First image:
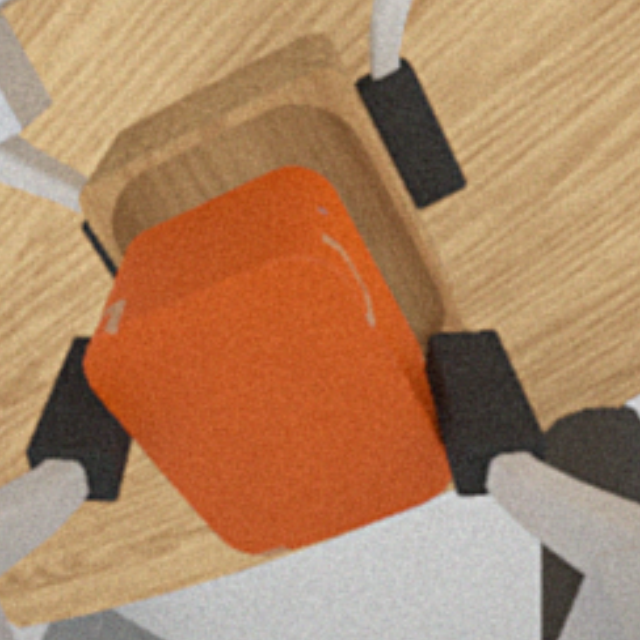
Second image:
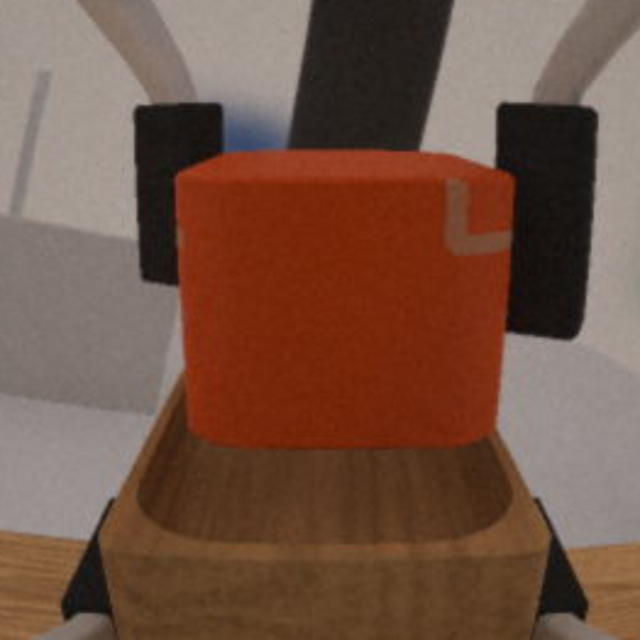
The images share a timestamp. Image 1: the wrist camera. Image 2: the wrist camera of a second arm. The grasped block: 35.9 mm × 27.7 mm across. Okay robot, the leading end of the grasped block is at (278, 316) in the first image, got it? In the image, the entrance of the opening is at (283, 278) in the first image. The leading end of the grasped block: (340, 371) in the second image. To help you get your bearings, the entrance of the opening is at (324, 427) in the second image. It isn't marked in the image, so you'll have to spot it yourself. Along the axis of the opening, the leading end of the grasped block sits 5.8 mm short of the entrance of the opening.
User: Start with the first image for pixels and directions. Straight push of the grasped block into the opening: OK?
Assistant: Yes. It's lined up and straight, so guide it straight in.

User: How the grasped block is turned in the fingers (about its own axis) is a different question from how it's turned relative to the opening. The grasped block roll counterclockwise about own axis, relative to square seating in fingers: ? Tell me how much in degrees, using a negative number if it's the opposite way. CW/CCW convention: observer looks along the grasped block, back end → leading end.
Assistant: 27
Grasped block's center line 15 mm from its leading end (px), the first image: (278, 390)
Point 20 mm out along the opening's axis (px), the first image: (284, 369)
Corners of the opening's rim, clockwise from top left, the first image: (86, 199), (329, 78), (463, 341), (246, 432)
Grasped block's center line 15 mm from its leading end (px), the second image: (341, 231)
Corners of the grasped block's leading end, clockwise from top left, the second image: (231, 321), (442, 321), (509, 447), (177, 448)
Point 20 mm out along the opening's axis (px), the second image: (324, 242)
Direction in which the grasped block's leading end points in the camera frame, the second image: [0.00, 0.97, 0.25]
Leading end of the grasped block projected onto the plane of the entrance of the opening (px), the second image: (339, 421)
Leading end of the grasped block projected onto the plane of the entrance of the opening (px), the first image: (278, 292)
